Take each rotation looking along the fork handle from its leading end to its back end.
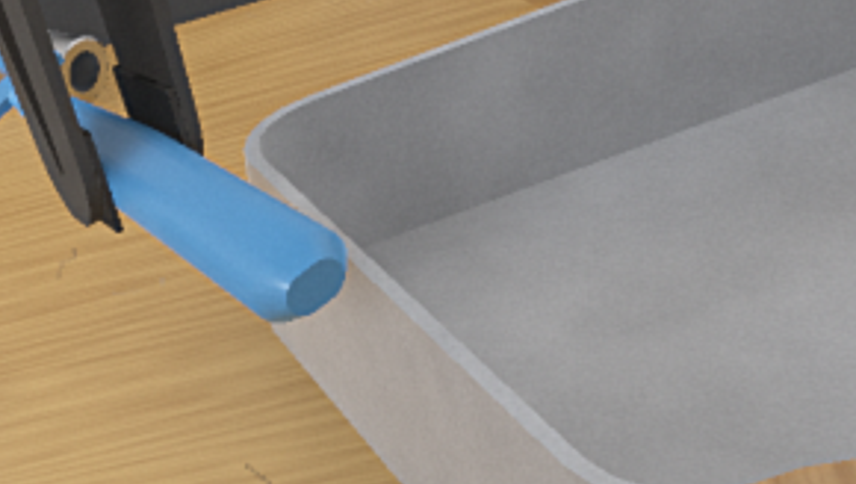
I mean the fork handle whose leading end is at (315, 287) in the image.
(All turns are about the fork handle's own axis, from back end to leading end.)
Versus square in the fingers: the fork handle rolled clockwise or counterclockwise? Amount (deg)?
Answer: 14 degrees counterclockwise
